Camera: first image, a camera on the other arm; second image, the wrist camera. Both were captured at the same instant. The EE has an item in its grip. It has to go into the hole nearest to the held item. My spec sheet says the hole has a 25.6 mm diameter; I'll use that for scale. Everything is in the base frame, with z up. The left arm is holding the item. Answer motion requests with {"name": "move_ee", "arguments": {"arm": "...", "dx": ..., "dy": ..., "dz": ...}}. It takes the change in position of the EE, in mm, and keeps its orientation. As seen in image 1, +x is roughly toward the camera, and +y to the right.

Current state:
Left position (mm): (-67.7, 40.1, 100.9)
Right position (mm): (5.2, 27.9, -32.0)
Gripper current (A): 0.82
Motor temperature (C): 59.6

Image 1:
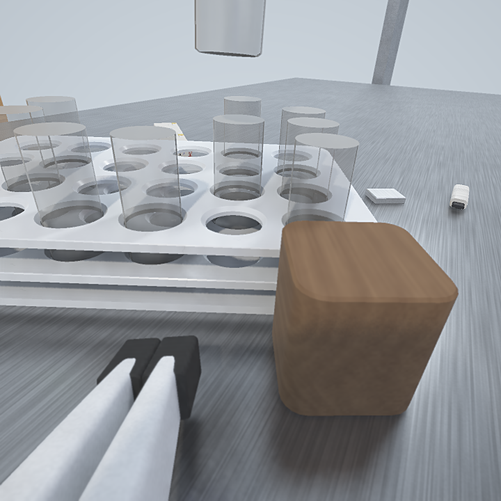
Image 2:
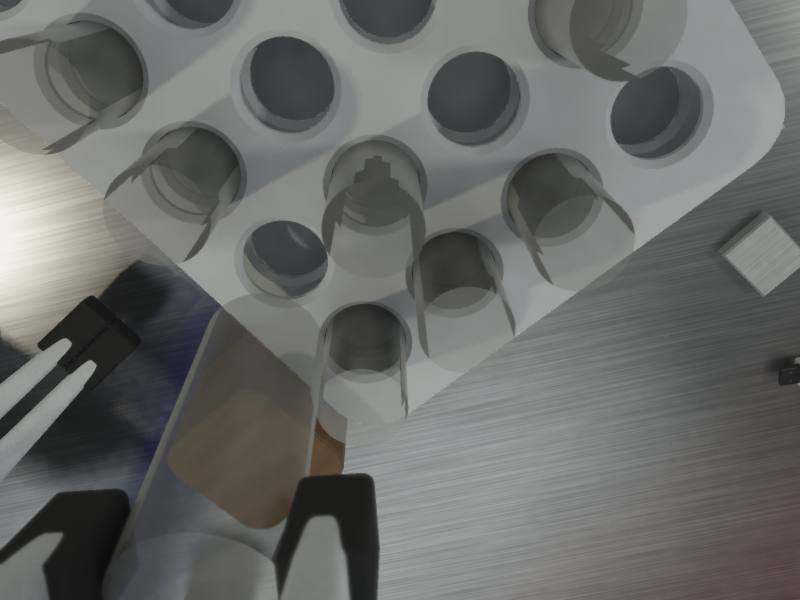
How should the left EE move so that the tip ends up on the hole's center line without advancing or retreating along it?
{"name": "move_ee", "arguments": {"arm": "left", "dx": 8.7, "dy": 4.0, "dz": 0.0}}

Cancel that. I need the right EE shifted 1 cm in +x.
{"name": "move_ee", "arguments": {"arm": "right", "dx": 10.0, "dy": 0.0, "dz": 0.0}}
